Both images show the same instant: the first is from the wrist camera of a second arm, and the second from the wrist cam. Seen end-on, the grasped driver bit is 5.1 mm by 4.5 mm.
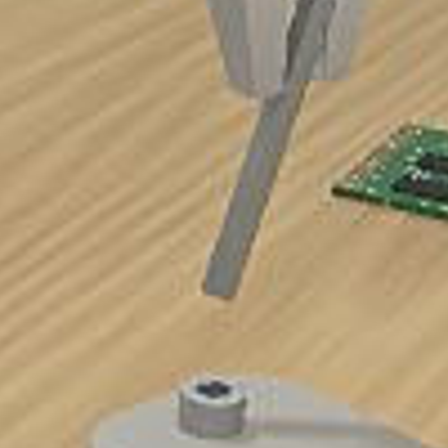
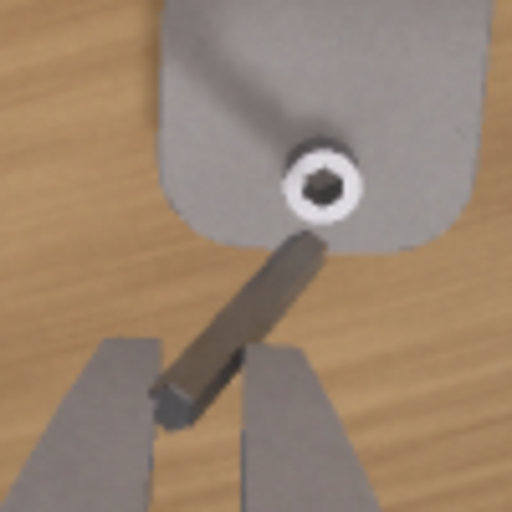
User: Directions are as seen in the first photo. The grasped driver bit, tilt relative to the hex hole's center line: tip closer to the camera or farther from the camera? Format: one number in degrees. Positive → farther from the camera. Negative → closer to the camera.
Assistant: -14
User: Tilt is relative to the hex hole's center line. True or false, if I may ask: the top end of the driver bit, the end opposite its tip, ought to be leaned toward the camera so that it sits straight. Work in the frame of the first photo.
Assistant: True
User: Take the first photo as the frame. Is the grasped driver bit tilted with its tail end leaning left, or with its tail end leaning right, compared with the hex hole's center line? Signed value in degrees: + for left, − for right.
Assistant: -13
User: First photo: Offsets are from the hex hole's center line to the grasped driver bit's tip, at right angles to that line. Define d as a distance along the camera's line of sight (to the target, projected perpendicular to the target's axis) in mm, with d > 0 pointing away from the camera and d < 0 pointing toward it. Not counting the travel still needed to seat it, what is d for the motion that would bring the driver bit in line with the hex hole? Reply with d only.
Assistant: -3
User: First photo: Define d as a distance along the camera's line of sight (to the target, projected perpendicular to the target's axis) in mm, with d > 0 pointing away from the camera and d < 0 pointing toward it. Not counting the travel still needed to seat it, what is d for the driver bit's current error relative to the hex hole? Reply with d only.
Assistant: 3
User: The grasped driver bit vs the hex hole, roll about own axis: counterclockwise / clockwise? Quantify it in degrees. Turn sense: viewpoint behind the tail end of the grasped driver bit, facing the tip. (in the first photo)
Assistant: Unclear from this view: probably between 25 deg clockwise and 3 deg counterclockwise. A closer look or another angle would help.
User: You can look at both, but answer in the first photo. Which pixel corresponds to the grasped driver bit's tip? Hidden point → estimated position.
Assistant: (216, 295)
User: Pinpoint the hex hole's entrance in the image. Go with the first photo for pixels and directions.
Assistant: (213, 389)
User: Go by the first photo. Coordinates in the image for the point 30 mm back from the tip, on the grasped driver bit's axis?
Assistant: (290, 80)
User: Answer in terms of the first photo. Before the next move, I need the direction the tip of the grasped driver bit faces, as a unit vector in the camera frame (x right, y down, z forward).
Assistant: [-0.30, 0.91, 0.27]
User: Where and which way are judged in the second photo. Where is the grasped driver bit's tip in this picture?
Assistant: (307, 249)
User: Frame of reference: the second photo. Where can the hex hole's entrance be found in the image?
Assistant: (322, 187)
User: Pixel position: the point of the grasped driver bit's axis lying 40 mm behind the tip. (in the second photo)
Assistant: (176, 401)
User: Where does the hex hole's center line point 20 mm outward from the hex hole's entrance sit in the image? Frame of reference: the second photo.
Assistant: (332, 253)
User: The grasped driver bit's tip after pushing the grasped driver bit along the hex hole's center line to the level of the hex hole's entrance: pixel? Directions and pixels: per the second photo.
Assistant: (303, 208)
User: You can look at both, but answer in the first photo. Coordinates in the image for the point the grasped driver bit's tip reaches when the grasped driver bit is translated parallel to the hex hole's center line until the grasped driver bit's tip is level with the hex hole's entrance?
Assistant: (209, 378)
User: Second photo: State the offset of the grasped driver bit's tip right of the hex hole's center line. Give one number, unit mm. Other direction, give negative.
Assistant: -3
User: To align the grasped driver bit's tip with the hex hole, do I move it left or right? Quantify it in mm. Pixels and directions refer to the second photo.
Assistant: Right, 3 mm
